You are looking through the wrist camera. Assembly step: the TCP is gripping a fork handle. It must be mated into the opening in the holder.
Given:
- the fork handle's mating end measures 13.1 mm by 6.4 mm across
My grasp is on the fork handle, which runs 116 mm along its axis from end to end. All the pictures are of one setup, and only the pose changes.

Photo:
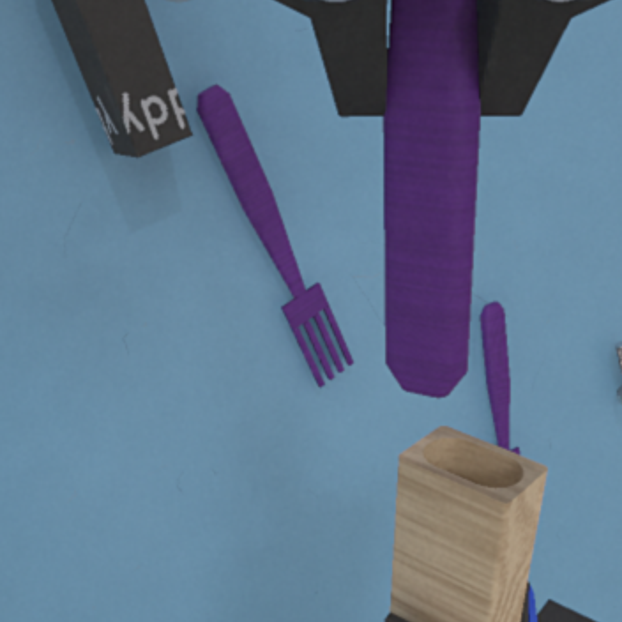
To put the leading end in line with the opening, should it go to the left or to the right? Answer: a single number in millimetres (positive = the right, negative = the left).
8.1
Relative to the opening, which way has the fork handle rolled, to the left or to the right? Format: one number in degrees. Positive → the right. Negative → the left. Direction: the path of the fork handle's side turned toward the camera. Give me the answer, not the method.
11
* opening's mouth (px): [473, 462]

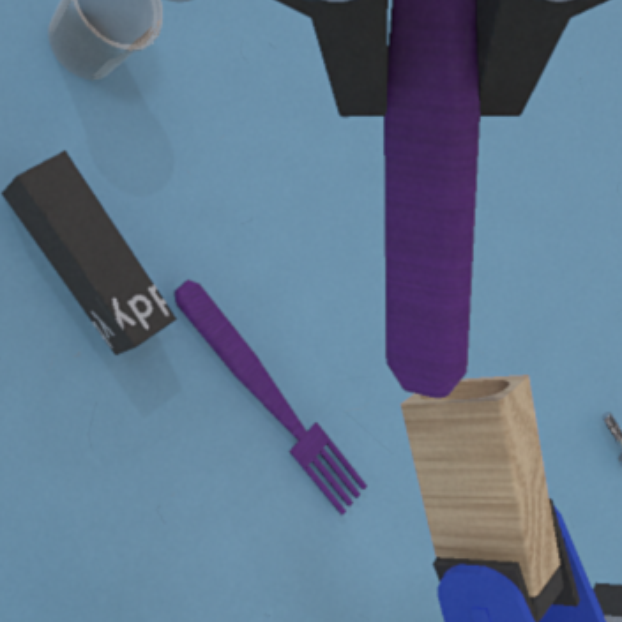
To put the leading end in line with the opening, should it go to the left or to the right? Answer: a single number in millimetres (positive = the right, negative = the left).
6.0
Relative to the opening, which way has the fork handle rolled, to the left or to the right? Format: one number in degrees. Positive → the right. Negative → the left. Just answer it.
1
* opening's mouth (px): [464, 390]

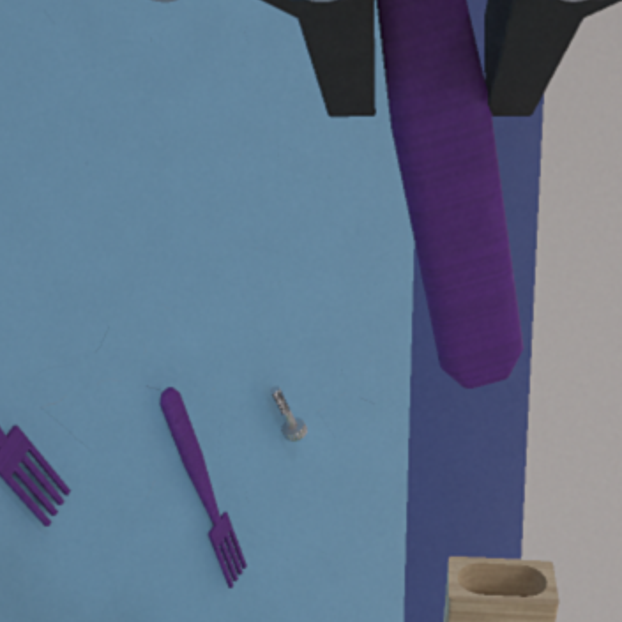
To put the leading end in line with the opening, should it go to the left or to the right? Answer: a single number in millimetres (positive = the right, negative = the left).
6.4
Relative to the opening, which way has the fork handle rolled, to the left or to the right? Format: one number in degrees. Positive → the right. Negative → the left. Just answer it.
11
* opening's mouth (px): [502, 579]

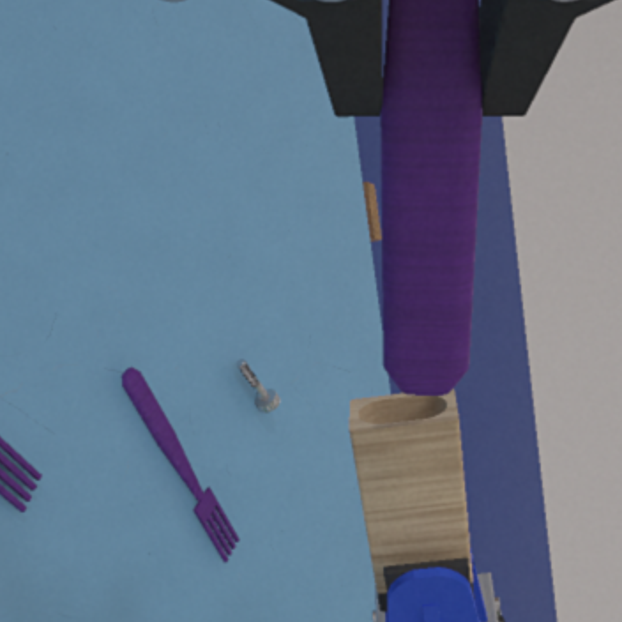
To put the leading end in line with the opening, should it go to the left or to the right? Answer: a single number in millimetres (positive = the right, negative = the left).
-4.1
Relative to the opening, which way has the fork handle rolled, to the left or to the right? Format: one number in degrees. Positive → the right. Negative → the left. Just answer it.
-3
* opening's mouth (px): [402, 409]

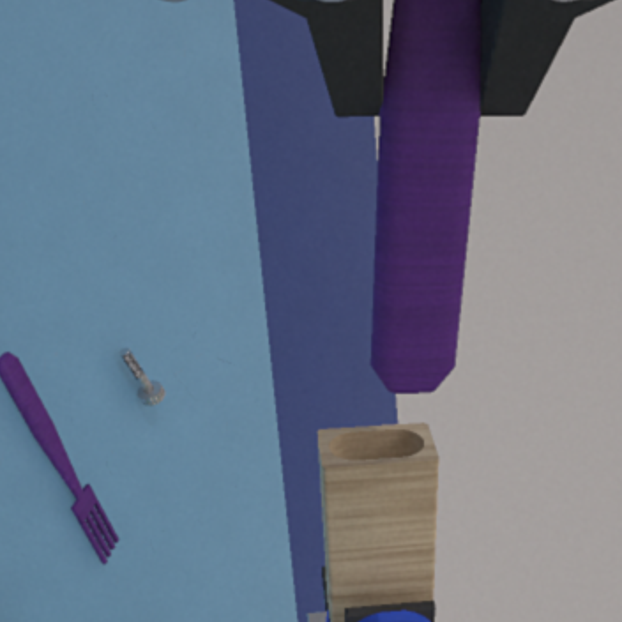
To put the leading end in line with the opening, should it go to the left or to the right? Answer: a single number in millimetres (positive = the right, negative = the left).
-5.5
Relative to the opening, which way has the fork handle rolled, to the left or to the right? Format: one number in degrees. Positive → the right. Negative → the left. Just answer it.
1
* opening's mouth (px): [376, 444]

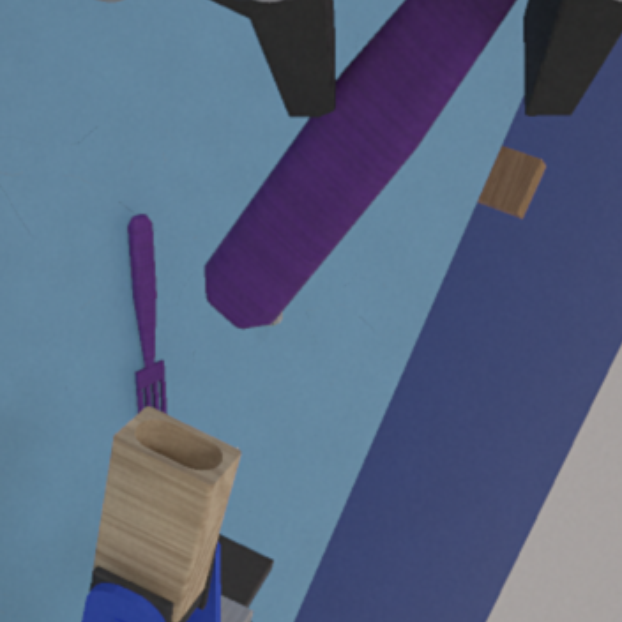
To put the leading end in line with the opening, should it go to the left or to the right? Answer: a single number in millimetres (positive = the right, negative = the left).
-2.7
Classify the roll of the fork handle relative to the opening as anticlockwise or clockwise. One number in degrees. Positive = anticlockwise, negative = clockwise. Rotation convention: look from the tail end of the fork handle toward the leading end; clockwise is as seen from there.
2
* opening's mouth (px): [179, 444]

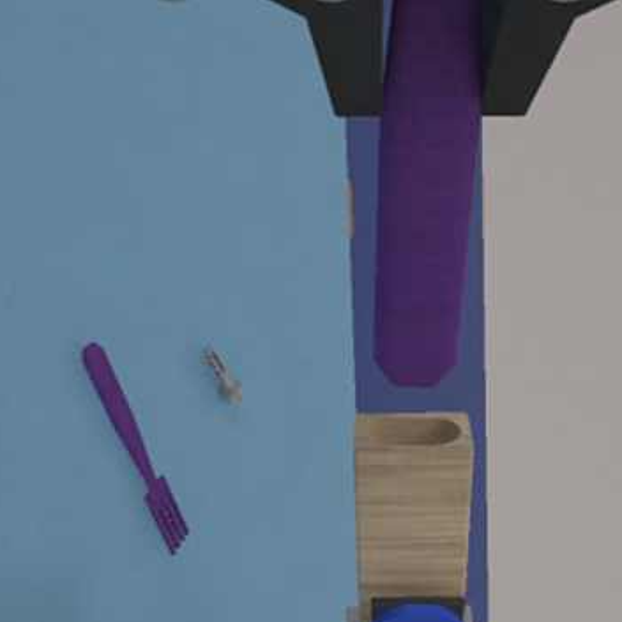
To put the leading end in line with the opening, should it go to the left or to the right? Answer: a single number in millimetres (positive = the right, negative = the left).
-0.2
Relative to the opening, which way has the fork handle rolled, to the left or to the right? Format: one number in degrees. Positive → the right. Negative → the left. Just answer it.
0
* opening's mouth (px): [412, 431]

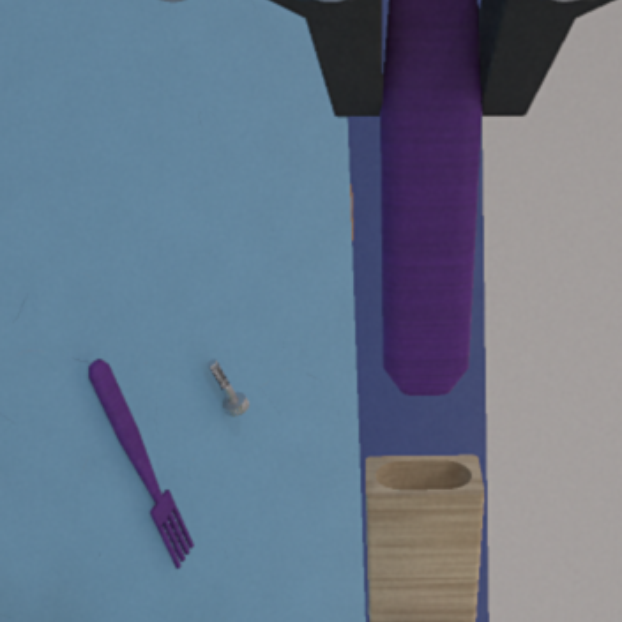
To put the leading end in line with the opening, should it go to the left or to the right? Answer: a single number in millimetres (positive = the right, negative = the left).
0.0
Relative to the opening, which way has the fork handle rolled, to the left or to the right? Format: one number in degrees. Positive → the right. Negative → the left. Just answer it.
0
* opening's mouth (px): [423, 474]
